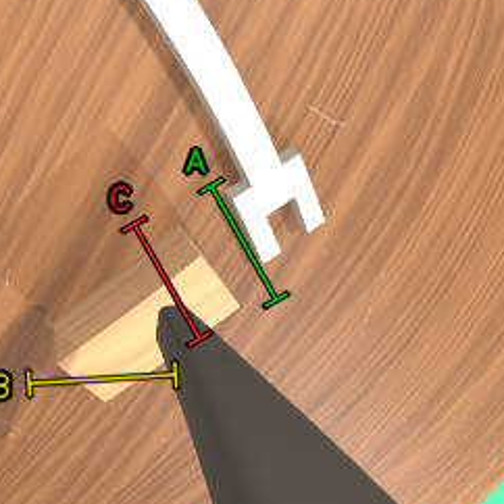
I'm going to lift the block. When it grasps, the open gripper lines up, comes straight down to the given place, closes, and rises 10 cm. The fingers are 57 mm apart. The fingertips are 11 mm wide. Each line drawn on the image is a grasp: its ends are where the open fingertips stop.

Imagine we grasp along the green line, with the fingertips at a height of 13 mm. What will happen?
The fingers miss it, and close on air.
